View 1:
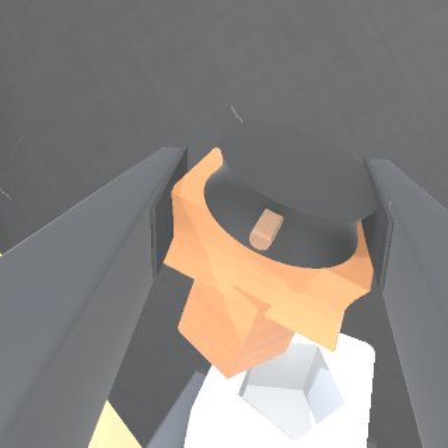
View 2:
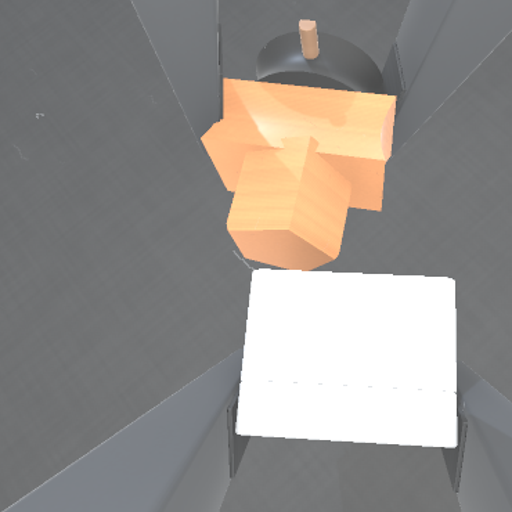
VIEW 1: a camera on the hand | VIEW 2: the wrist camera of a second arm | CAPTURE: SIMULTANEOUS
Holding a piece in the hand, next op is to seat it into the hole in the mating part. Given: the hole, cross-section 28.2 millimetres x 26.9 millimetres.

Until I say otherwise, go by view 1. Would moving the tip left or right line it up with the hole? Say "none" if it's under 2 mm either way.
right
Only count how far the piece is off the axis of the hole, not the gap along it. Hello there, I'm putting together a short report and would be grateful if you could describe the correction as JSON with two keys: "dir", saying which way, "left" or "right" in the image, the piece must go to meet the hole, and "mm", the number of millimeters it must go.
{"dir": "right", "mm": 18.5}
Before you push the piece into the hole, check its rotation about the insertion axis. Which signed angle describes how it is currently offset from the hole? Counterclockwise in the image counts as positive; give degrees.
-2°
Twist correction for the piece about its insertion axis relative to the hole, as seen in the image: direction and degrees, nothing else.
counterclockwise 2°
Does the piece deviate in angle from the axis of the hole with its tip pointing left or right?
left
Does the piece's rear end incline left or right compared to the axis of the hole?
right
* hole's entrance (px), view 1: (292, 379)
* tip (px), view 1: (232, 328)
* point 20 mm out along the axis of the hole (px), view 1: (309, 326)
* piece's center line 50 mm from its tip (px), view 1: (297, 172)
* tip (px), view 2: (280, 251)
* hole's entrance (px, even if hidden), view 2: (351, 300)
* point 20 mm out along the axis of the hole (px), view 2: (355, 225)
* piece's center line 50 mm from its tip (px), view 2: (318, 89)
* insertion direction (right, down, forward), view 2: [-0.06, 0.96, -0.26]
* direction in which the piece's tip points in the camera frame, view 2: [-0.18, 0.94, -0.28]
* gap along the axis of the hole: 1.13 cm
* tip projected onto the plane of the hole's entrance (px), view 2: (276, 295)
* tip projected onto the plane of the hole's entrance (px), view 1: (225, 358)
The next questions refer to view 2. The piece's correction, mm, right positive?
18.5 mm
